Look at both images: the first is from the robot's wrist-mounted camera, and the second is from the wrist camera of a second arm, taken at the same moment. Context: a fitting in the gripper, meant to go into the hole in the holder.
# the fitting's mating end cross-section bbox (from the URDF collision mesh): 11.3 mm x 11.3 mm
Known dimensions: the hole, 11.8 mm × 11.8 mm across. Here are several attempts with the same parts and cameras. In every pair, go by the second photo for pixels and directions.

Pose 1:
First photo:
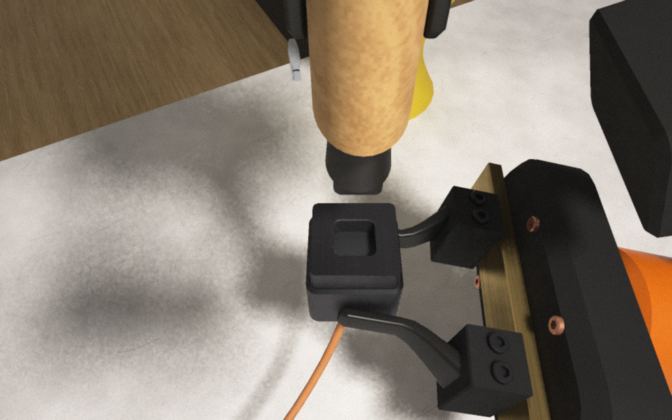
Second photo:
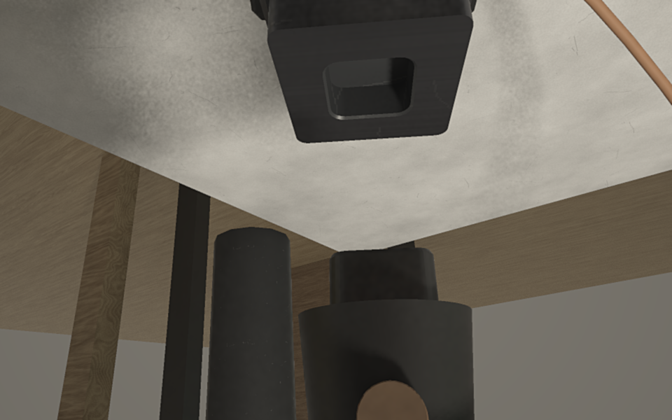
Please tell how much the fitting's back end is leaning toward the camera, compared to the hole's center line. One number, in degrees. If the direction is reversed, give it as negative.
0
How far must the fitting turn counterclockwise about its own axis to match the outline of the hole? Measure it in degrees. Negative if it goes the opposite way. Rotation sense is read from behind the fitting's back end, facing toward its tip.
0
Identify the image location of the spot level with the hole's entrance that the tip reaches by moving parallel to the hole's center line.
[370, 91]
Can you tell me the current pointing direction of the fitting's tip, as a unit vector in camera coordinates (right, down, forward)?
[-0.02, -0.91, 0.41]
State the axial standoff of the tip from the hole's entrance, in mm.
25 mm

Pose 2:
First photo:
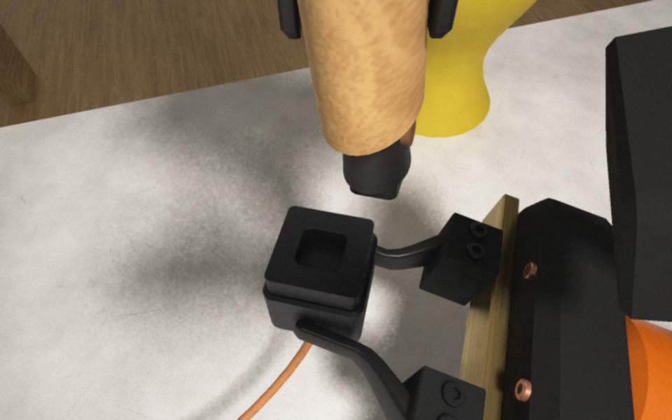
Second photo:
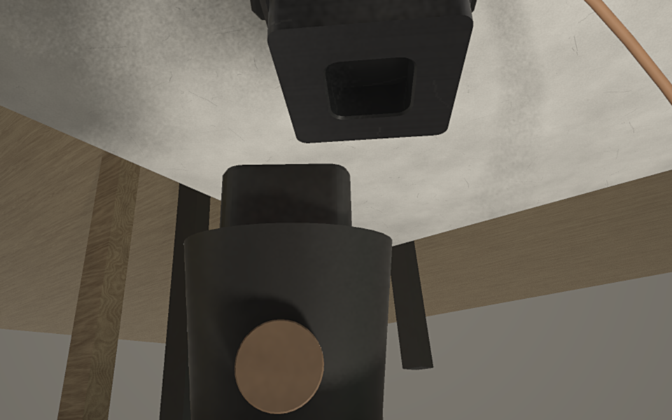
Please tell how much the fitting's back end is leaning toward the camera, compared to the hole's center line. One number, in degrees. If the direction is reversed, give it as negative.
-7
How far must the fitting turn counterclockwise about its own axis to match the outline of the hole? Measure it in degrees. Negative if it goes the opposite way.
6
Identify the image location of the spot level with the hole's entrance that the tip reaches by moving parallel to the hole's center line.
[294, 28]
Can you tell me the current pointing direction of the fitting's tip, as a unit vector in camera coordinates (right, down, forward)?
[-0.02, -0.95, 0.30]
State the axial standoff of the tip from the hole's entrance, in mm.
21 mm

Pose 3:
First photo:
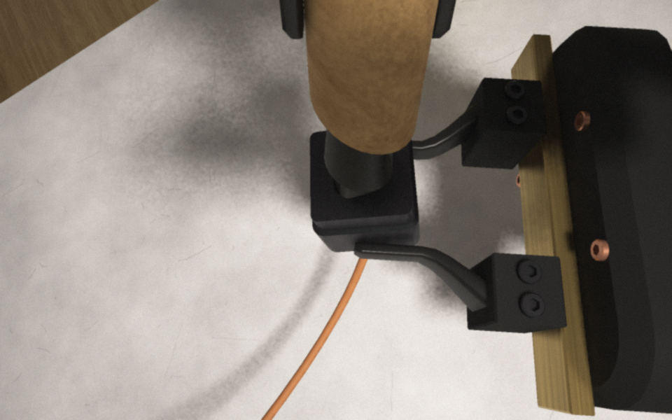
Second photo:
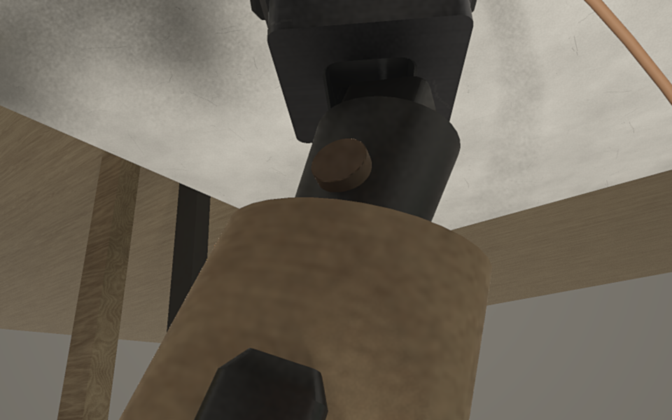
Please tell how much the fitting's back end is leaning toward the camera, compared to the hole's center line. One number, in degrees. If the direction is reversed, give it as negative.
12
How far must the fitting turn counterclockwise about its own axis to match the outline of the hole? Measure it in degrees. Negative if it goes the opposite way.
-18
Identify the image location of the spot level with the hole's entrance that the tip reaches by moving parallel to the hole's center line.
[394, 89]
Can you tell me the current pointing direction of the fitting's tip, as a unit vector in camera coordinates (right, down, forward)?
[0.32, -0.79, 0.52]
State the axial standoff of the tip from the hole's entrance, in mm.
4 mm

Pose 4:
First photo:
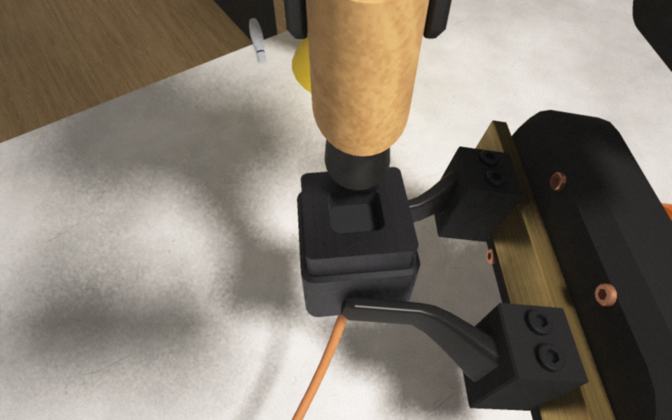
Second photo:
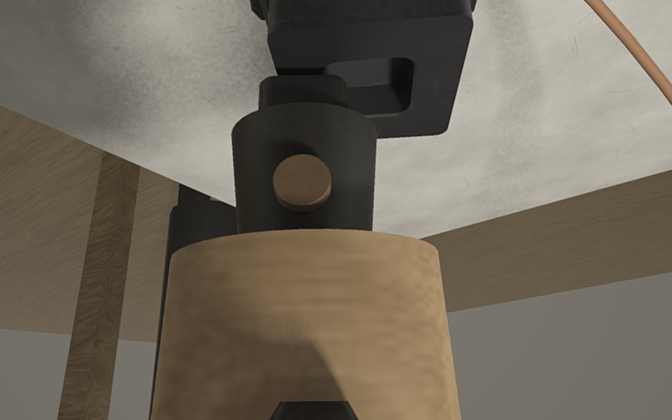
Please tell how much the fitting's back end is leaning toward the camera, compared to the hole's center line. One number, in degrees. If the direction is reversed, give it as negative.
0
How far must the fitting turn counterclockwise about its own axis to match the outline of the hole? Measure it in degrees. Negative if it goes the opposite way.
6
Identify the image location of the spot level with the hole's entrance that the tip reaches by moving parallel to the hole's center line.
[304, 91]
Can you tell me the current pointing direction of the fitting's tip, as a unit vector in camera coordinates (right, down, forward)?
[-0.04, -0.91, 0.41]
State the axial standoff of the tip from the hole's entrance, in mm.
2 mm

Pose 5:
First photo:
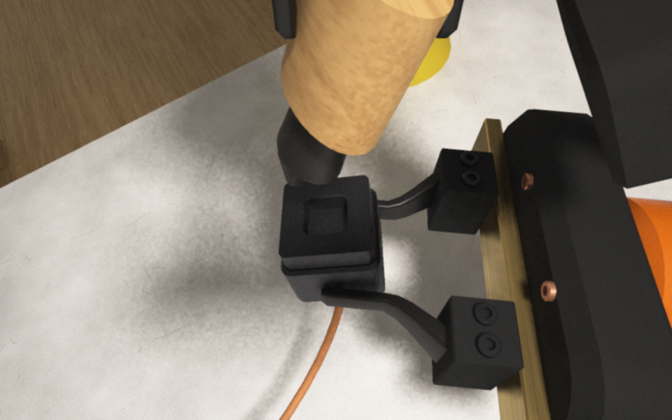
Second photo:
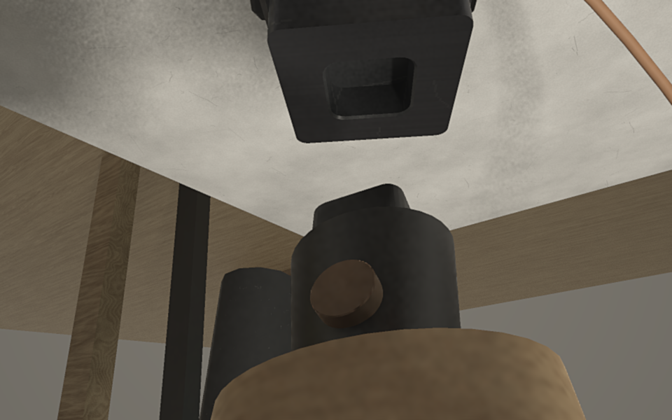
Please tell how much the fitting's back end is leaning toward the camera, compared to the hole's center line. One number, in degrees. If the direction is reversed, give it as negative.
26
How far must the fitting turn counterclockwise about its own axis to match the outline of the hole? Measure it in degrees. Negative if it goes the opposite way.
-19
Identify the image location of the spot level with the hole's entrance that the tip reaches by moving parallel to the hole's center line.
[362, 98]
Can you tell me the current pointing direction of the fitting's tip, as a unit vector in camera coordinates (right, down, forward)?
[0.03, -0.64, 0.77]
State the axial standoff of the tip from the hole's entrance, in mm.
19 mm

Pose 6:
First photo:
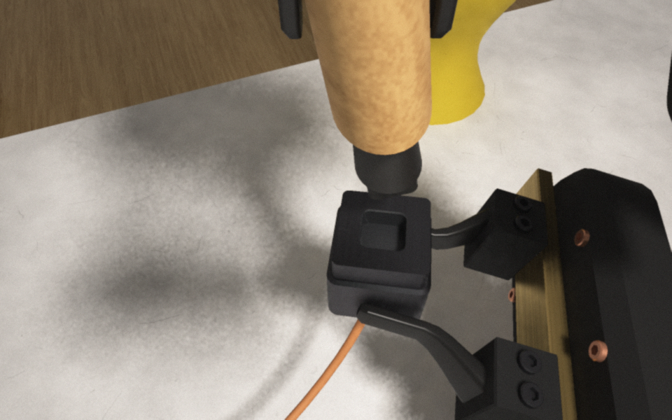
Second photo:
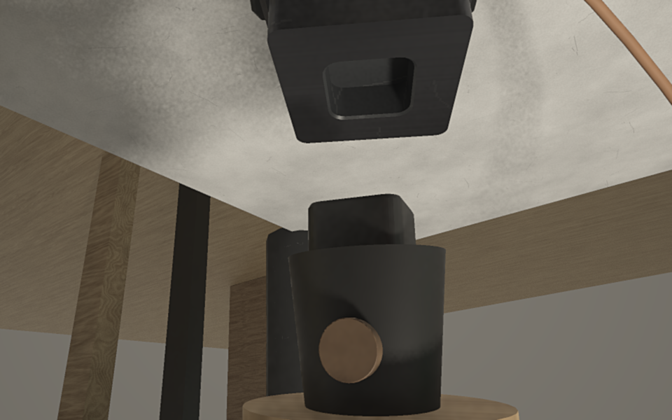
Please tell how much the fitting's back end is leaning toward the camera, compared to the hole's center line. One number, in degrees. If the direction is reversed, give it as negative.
-10
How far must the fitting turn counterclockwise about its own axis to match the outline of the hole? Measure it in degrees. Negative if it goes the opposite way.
-15
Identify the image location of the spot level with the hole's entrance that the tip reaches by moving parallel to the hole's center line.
[357, 92]
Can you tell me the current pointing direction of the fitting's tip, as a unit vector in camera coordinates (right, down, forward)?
[-0.03, -0.97, 0.24]
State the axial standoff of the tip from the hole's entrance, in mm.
18 mm
